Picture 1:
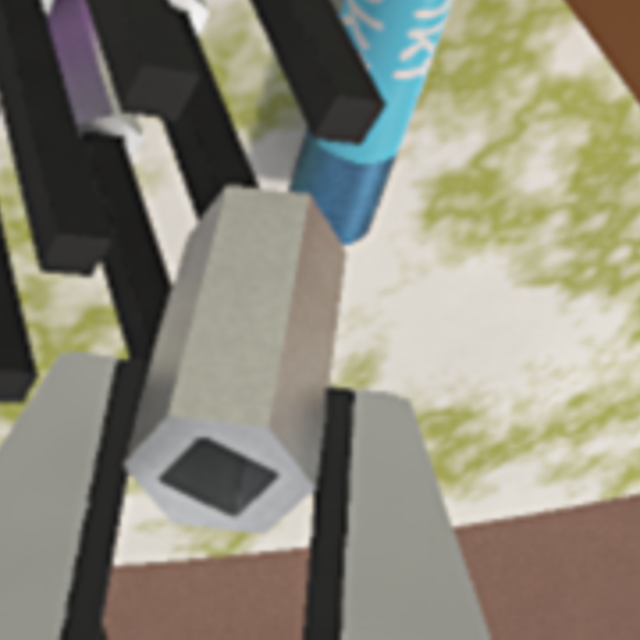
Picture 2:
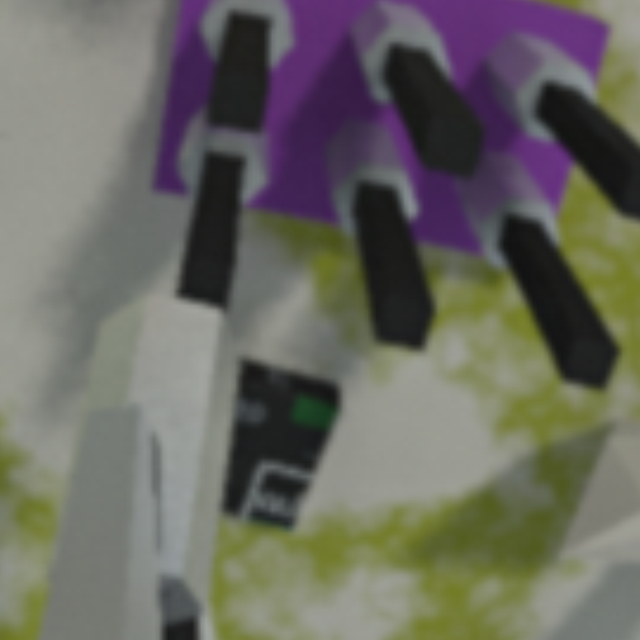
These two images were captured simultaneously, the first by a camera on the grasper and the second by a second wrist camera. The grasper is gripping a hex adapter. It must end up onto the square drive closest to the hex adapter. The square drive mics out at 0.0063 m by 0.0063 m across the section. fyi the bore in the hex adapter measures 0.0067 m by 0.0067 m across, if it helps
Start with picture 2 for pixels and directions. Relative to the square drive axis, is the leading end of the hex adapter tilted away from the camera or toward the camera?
Toward
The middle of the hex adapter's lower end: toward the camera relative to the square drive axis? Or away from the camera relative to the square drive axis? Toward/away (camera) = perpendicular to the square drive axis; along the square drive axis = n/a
Toward
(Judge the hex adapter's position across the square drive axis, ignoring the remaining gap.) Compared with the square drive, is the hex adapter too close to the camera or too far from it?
Too close
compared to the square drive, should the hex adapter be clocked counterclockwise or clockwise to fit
counterclockwise
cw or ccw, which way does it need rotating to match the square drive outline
ccw
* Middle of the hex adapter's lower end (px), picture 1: [267, 242]
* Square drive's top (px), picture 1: [159, 93]
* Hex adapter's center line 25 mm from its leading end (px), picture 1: [223, 450]
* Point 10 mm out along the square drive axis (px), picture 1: [185, 165]
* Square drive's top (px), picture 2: [204, 285]
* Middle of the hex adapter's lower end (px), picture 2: [172, 335]
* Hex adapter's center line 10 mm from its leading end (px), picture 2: [157, 420]
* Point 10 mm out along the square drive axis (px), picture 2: [199, 321]
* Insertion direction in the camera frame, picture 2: [0.11, -0.56, 0.82]
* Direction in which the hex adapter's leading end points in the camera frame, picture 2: [0.15, -0.87, 0.47]
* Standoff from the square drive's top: 21.6 mm
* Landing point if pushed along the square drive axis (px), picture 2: [188, 254]
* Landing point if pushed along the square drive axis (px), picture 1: [201, 80]
